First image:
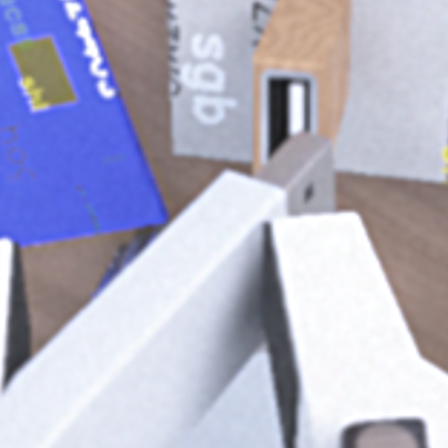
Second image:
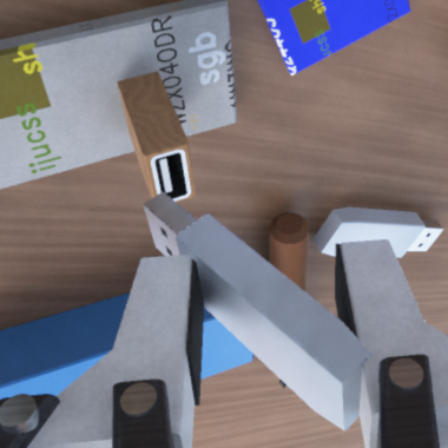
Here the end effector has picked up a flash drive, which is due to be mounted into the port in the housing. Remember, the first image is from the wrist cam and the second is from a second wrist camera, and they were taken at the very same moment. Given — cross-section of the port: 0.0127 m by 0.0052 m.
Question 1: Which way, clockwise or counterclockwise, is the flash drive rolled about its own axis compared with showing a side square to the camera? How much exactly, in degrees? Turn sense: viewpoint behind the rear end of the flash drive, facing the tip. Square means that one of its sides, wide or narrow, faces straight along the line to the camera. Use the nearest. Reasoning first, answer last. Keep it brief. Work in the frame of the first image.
Across its tip, its midline runs from [300, 171] to [335, 183]
Square to the camera, that would run from [303, 163] to [332, 191]
So it's rolled about 34° counterclockwise
Answer: 34° counterclockwise
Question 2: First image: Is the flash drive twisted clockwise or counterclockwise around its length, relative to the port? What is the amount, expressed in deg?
1° counterclockwise
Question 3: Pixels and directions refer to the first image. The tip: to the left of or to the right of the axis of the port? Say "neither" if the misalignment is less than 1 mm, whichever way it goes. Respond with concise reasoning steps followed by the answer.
Tip at [318, 177], port at [288, 123]
Gap along the axis ≈ 10.0 mm
Pushed straight in, it lands at [330, 132]
Its miss has a component of 42.4 px right
Scale that way ≈ 8.42 px/mm
Offset = 42.4 / 8.42 = 5.0 mm
Answer: Right
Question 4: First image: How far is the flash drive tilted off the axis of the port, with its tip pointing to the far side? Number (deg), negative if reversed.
-11
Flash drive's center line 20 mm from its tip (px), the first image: [218, 286]
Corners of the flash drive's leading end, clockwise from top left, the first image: [298, 127], [334, 138], [337, 226], [302, 213]
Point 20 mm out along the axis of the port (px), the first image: [256, 218]
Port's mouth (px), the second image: [171, 177]
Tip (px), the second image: [158, 219]
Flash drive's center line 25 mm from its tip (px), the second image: [245, 295]
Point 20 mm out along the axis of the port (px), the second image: [200, 253]
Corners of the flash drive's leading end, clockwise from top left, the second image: [142, 203], [162, 190], [174, 234], [155, 247]
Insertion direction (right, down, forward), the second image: [-0.41, -0.61, 0.67]
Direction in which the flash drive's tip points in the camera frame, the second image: [-0.71, -0.41, 0.57]
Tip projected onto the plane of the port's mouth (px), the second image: [146, 182]
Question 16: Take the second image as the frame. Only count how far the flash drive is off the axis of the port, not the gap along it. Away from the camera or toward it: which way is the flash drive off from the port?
toward
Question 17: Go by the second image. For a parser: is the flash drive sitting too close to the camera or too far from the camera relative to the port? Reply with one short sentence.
It is too close to the camera.
